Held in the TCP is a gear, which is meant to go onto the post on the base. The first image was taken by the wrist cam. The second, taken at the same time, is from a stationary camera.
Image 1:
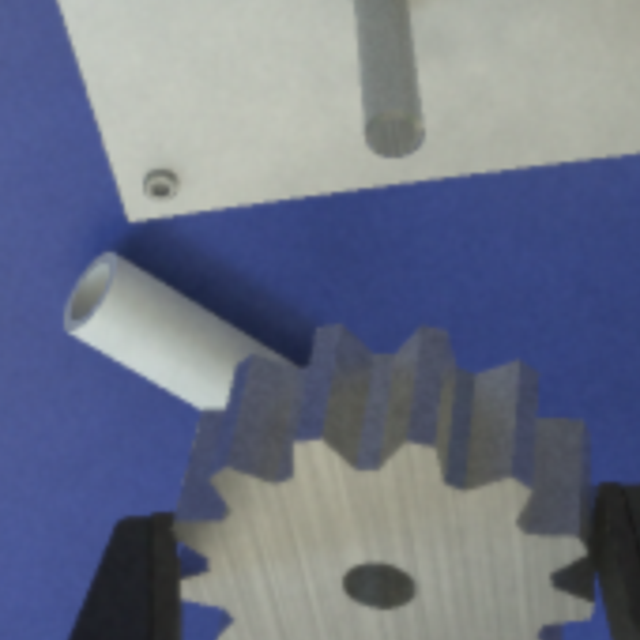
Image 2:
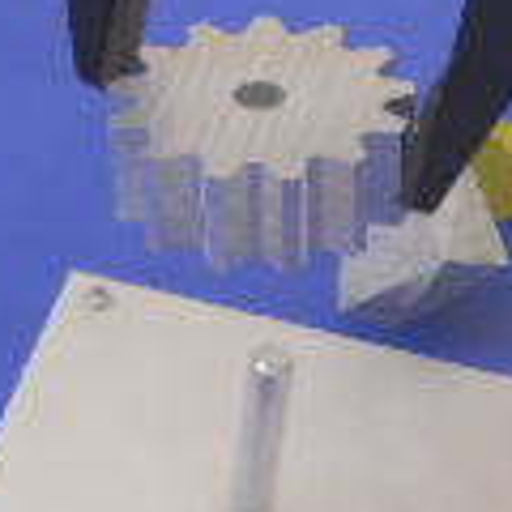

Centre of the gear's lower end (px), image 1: (395, 471)
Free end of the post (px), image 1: (395, 138)
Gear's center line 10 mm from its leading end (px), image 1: (383, 559)
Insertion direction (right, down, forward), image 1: [0.05, -0.74, 0.67]
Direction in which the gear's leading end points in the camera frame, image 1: [0.20, -0.73, 0.65]
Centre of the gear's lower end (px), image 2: (261, 188)
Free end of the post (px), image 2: (273, 355)
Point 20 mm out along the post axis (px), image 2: (293, 231)
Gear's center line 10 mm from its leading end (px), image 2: (260, 116)
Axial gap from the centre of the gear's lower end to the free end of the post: 33.7 mm
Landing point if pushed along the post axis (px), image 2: (228, 403)
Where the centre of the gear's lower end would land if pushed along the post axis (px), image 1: (378, 227)

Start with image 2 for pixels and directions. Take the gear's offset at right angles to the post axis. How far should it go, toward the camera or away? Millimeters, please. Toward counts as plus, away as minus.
-10.6 mm

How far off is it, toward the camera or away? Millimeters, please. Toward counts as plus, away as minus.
+10.6 mm

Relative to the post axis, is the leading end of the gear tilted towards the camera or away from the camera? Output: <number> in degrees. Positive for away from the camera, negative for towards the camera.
-2.6

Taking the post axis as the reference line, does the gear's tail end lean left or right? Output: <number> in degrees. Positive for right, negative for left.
-8.2

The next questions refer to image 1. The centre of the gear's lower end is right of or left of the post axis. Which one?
Left

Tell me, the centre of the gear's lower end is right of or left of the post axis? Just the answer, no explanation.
Left

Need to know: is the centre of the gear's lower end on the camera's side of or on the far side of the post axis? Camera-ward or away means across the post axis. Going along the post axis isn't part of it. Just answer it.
Far side

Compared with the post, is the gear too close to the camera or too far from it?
Too far
